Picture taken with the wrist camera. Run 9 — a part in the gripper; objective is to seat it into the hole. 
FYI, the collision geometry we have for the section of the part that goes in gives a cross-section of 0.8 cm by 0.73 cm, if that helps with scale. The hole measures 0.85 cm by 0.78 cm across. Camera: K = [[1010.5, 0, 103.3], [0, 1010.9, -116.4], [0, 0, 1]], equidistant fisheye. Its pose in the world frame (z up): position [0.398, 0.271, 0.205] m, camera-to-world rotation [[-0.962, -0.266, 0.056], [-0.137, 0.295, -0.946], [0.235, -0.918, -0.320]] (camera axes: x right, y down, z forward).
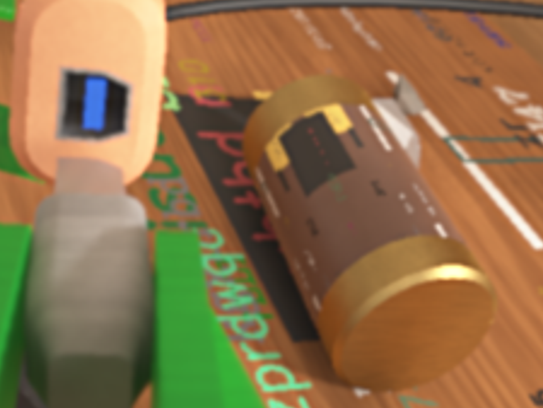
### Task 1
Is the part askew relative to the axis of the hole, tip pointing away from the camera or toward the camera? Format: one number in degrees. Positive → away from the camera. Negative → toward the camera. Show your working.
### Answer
If it were straight, the part would be seen about 27° from end-on
It's seen about 27° from end-on
Its tail end leans 27 - 27 = 0°
Answer: 0

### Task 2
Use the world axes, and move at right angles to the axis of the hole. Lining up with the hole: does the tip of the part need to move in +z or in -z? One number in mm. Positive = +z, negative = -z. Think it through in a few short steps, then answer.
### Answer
Move right ≈ -0.6 mm, along [-0.99, -0.08, 0.13]
Move away from the camera ≈ -5.3 mm, along [-0.14, 0.14, -0.98]
z: -0.6 × 0.13 + -5.3 × -0.98 = 5.1 mm
Answer: +5.1

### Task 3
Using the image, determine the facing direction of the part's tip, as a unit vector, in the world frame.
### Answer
[0.11, -0.98, -0.16]

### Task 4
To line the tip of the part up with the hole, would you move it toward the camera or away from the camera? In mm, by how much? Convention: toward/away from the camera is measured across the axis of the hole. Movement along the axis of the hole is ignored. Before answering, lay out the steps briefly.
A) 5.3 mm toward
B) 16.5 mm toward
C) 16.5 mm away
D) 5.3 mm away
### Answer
Tip at (89, 188), hole at (94, 106)
Gap along the axis ≈ 11.2 mm
Pushed straight in, it lands at (94, 147)
Its miss has a component of 40.1 px away from the camera
Scale that way ≈ 7.53 px/mm
Offset = 40.1 / 7.53 = 5.3 mm
Answer: A

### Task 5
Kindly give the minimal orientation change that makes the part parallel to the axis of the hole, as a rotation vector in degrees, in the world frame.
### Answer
[-1, 0, -3]

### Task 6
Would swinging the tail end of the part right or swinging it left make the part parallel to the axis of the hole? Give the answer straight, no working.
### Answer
left

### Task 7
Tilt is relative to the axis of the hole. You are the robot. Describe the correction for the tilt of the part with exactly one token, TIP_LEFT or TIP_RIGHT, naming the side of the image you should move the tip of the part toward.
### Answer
TIP_RIGHT

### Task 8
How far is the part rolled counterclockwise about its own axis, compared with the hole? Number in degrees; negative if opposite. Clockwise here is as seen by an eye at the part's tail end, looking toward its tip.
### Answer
+3
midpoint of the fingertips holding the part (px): (93, 258)
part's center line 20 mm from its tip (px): (89, 283)
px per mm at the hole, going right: 8.4
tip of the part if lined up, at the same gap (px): (89, 145)
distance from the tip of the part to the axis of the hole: 5.4 mm
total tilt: 3 deg
